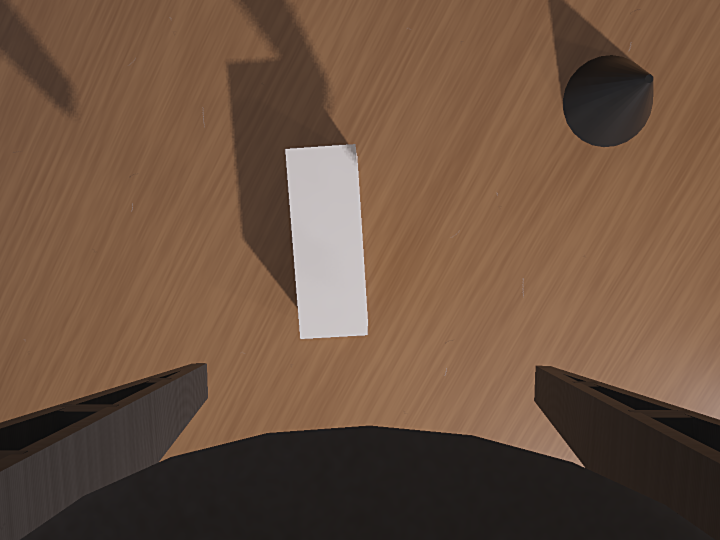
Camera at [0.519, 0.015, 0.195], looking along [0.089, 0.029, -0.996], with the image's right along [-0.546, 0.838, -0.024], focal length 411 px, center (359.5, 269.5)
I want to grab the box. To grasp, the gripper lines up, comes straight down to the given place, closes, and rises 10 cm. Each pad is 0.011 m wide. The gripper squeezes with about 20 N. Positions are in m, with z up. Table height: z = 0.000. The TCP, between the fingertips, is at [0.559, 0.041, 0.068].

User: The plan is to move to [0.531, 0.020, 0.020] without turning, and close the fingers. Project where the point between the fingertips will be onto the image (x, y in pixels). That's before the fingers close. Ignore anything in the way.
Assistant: [363, 262]

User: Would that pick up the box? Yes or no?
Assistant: Yes

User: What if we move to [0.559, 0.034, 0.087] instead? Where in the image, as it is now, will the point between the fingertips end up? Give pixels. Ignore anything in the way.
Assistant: [347, 393]

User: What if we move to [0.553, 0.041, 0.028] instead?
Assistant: [377, 336]
